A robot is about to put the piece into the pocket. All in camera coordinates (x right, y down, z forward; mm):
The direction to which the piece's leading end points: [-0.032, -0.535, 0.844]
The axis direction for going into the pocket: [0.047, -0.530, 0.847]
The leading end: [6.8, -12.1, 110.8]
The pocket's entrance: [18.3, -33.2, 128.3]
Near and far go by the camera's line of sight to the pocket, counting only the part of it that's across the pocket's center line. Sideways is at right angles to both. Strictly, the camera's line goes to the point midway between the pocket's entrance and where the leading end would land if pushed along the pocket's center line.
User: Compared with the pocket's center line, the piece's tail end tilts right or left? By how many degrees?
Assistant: Right, 4°

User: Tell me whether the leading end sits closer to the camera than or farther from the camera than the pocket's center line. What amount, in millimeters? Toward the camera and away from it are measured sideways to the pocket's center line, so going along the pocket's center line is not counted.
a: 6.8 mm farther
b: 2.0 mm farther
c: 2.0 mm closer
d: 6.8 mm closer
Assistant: a

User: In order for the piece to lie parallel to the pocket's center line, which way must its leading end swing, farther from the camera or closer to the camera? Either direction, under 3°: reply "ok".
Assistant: ok

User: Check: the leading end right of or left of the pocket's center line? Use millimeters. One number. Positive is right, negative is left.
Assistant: -11.5
